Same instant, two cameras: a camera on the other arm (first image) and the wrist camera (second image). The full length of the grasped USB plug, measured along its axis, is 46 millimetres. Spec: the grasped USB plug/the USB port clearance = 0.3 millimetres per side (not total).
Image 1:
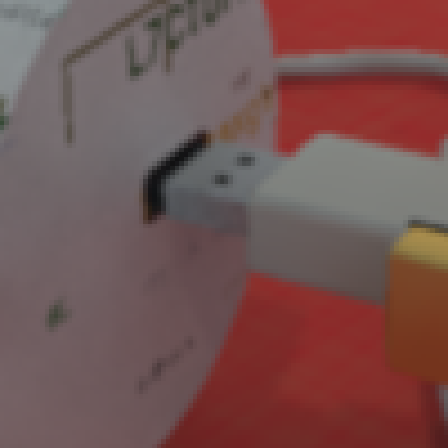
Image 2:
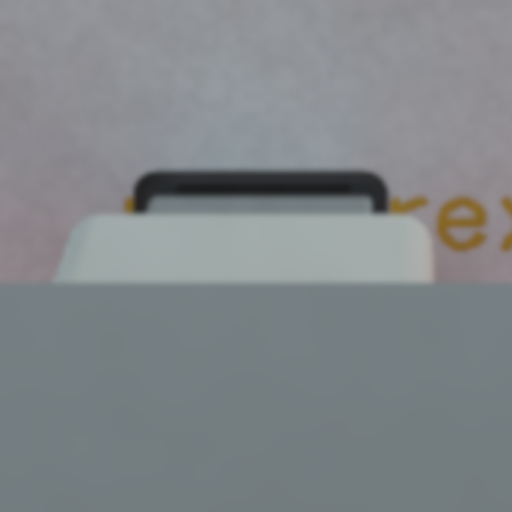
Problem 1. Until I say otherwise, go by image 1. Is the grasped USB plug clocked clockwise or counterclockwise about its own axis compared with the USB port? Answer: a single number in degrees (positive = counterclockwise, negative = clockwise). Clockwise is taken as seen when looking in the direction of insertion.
0.0
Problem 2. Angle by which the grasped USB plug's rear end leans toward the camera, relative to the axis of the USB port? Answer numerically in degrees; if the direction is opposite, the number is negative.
0.0
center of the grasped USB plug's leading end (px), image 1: [190, 177]
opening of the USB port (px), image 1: [176, 175]
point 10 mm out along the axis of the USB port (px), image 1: [254, 194]
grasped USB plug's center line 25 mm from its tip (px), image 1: [392, 226]
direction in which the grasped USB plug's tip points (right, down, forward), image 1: [-0.88, -0.15, 0.45]
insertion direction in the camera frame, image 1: [-0.88, -0.15, 0.45]
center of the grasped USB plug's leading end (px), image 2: [261, 235]
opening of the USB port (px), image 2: [261, 228]
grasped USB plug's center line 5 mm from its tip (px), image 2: [257, 262]
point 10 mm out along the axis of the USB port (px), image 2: [253, 284]
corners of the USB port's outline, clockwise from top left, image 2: [145, 183], [375, 183], [375, 272], [148, 272]
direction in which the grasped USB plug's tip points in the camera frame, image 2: [0.00, -0.36, 0.93]
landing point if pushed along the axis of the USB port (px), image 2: [262, 226]
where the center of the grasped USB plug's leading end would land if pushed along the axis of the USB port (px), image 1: [177, 174]
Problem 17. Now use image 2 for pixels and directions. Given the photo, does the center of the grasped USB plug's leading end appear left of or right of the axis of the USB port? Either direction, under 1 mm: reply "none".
none
